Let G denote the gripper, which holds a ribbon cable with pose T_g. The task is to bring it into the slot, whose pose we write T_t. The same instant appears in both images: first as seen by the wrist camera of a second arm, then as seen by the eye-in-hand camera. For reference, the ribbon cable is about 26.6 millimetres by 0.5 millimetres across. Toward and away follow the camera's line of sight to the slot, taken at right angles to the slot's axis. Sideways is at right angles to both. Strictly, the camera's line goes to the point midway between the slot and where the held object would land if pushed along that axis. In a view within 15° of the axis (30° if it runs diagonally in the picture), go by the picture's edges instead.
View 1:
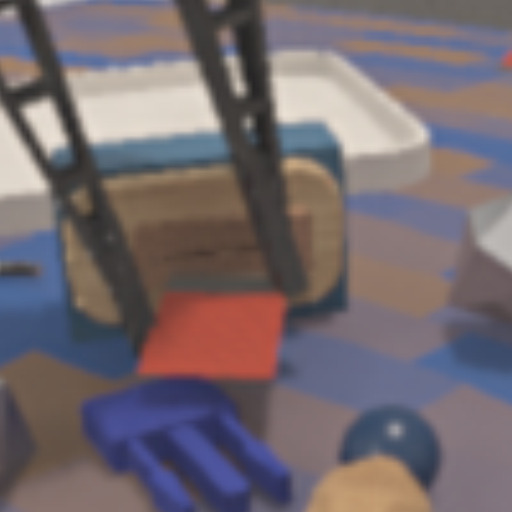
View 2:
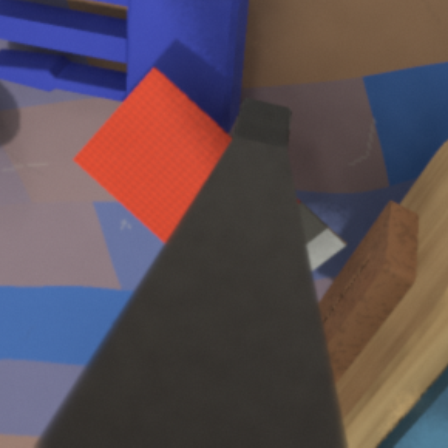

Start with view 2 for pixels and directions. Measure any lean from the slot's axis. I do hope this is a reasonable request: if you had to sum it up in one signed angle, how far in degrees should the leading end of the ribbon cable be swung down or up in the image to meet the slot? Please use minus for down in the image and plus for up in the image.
+15°
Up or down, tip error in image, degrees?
Down 15°
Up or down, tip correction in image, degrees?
Up 15°
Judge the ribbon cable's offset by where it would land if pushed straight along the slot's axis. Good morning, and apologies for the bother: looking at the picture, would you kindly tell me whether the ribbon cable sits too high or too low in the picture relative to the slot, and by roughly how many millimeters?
Too high, by 1 mm
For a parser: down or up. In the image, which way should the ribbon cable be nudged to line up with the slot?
down
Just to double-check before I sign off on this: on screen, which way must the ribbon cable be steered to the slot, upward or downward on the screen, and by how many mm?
Downward, 1 mm
